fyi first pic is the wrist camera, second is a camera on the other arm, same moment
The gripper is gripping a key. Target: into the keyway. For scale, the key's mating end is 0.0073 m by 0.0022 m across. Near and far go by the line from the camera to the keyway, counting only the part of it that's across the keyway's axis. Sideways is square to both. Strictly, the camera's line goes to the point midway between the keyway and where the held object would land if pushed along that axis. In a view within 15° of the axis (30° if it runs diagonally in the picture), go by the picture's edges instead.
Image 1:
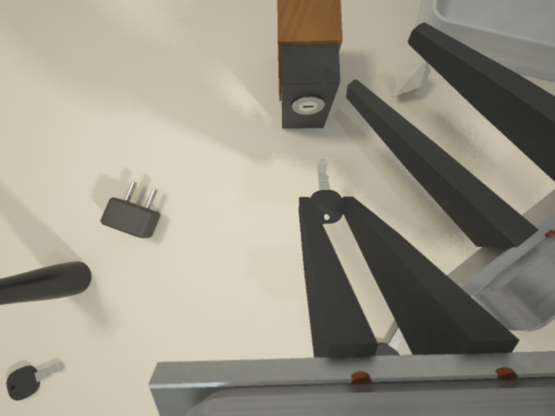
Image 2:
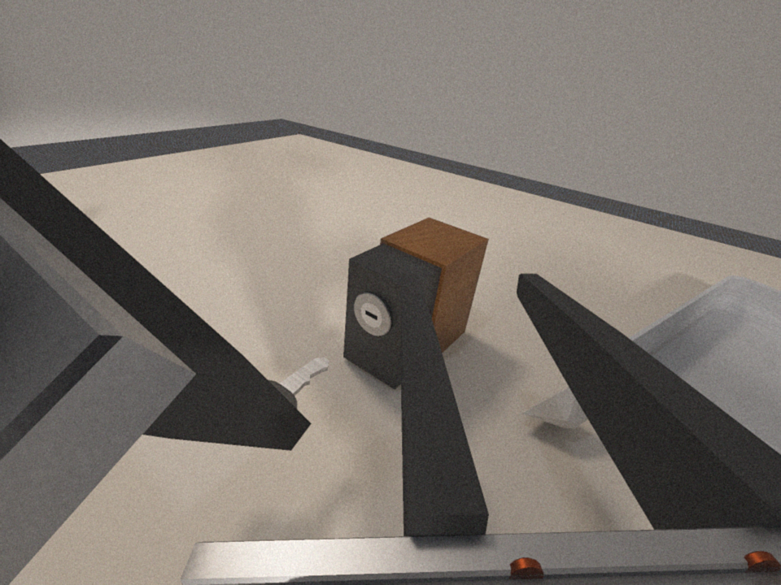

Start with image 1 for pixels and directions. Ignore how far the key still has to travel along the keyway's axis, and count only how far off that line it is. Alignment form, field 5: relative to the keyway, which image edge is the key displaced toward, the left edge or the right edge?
Right edge
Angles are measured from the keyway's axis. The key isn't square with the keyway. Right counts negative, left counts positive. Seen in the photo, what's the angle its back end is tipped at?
-2°
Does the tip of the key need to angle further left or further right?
Further right
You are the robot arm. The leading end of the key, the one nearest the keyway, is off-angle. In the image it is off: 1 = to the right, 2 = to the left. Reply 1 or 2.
2
